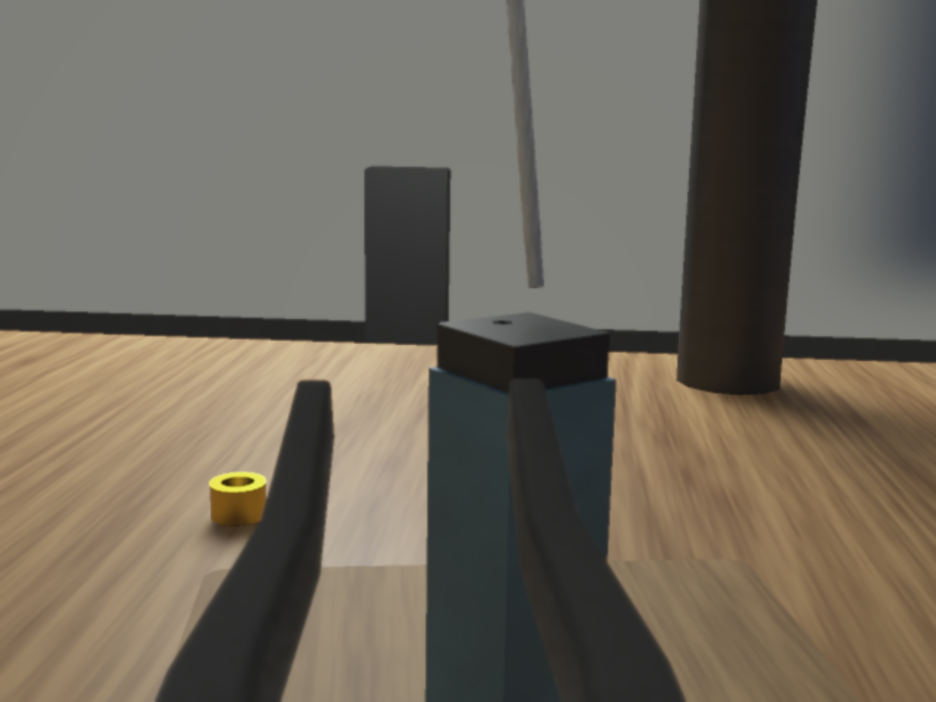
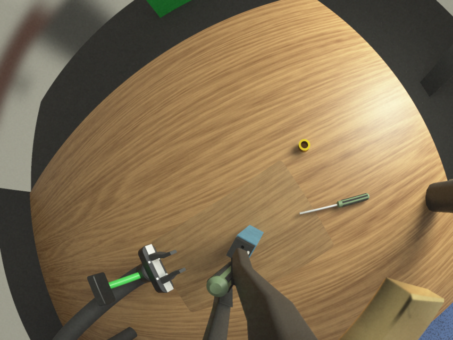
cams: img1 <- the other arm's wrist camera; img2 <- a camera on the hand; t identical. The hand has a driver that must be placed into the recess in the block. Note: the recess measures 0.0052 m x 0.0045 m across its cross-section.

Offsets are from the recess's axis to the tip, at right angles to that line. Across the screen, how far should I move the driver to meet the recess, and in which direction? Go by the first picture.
8.0 mm to the left
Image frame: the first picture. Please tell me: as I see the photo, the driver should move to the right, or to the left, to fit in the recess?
To the left
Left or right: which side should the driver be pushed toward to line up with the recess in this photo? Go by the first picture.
left
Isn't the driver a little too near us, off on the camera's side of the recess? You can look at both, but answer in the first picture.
No
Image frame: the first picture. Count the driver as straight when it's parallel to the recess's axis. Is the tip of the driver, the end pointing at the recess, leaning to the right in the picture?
Yes
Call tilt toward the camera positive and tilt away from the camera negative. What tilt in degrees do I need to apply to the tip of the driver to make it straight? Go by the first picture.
-6°
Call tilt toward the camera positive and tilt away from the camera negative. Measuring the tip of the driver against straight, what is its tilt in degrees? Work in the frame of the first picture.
+6°
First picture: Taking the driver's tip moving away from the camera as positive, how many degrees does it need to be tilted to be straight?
6°
